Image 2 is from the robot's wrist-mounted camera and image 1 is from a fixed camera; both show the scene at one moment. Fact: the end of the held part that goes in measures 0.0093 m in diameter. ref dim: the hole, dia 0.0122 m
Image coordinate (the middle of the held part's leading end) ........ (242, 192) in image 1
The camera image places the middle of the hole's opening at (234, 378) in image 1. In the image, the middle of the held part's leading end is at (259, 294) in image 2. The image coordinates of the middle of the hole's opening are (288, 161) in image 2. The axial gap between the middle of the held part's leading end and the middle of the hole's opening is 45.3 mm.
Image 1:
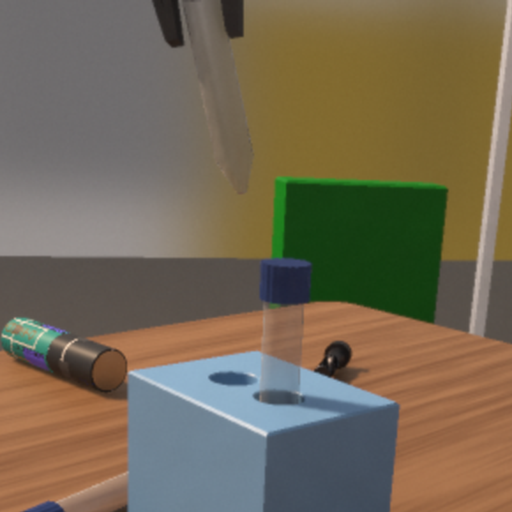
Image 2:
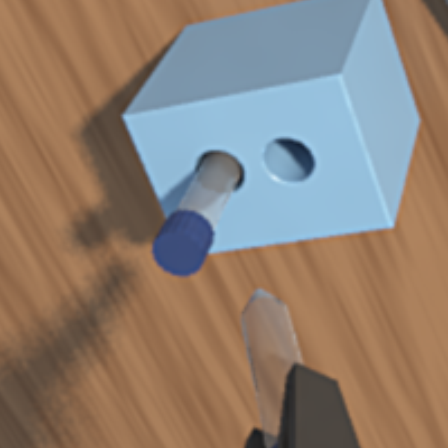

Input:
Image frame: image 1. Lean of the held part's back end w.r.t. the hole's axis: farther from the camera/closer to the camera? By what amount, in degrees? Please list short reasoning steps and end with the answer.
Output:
If it were straight, the held part would be seen about 84° from end-on
It's seen about 102° from end-on
Its back end leans 102 - 84 = 18° farther from the camera, so its tip points closer to the camera
Final answer: farther, 18°

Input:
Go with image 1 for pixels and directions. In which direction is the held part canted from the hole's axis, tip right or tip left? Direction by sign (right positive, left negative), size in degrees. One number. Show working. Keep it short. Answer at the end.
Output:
Tip at (242, 192)
30 mm back along its center line: (216, 69)
If it were straight, that would be at (246, 60)
The difference has a component of 30.8 px left
At about 4.27 px/mm, that's 30.8 / 4.27 = 7.2 mm
Its back end leans asin(7.2 / 30) = 14° that way, so its tip points right
Final answer: 14

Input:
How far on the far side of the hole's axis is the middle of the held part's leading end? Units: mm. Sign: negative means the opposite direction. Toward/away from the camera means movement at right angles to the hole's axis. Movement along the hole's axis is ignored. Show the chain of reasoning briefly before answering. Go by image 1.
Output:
Image 1: tip at (242, 192), hole at (234, 378)
Image 2: tip at (259, 294), hole at (288, 161)
Let g be the gap along the axis, d the offset away from image 1's camera, and s the offset to the right in image 1
s ≈ 0.3 mm
In image 1 it looks 44.8 mm out along the axis: 0.96 g + 0.29 d = 44.8
In image 2 it looks 4.9 mm across the axis (right is positive): 1.0 d = 4.9
Solving: g = 45.2 mm, d = 4.9 mm
Final answer: 4.9
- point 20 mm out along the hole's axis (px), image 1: (236, 300)
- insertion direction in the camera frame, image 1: [-0.07, 0.94, 0.33]
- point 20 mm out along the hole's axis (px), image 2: (267, 210)
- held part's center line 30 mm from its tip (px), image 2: (281, 387)
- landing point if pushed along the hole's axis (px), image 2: (307, 170)
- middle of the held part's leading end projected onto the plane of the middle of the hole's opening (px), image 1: (235, 372)

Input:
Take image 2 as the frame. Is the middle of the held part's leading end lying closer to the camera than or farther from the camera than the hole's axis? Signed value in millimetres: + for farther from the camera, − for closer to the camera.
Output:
0.4

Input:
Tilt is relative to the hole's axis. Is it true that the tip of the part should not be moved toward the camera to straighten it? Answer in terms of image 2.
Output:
No

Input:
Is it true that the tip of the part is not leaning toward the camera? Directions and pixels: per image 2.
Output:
Yes
